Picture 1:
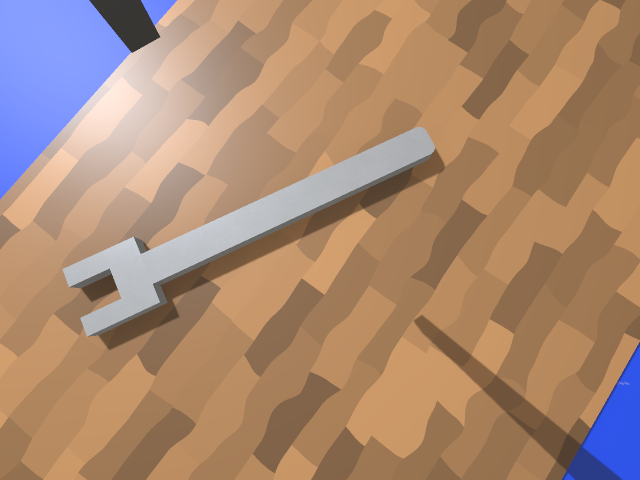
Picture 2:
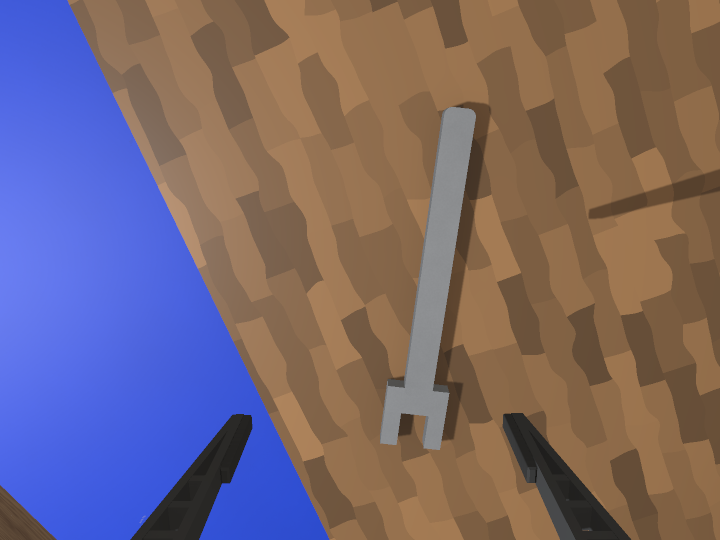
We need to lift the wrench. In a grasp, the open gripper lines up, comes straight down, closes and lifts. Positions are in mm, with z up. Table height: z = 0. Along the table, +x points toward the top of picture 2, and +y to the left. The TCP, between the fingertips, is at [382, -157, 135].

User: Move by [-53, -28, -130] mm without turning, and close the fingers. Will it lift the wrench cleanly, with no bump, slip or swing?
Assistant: Yes.

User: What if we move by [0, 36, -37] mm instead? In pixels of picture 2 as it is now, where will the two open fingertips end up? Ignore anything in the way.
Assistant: [168, 364] and [369, 363]

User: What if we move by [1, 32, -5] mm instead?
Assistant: [141, 408] and [380, 407]

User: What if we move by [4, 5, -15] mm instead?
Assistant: [245, 383] and [474, 382]
